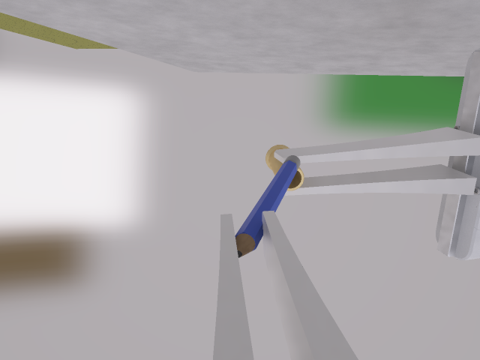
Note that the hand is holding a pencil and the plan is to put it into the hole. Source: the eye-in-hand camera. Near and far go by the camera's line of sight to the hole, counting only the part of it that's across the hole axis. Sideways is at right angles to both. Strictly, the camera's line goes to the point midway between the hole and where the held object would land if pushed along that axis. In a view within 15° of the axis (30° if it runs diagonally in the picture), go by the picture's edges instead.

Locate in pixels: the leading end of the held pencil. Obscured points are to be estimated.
(293, 162)
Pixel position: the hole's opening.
(291, 178)
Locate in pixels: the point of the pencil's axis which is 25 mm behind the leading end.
(284, 176)
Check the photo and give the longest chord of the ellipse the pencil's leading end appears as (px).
11
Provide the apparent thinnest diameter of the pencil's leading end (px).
11
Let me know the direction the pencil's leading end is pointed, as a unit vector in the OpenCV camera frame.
[0.28, -0.31, 0.91]
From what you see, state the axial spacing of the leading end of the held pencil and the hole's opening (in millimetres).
3
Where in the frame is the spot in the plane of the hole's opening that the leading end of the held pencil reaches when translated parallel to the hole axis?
(292, 160)
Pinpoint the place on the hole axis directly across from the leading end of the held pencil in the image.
(292, 180)
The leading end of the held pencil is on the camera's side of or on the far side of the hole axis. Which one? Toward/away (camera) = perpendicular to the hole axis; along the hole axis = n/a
Camera's side
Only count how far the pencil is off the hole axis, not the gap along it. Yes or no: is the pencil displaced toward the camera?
Yes
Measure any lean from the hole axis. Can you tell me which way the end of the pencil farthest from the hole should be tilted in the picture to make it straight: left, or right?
Right
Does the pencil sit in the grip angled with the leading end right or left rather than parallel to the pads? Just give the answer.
Right
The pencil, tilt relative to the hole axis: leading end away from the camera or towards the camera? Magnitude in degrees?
12° away
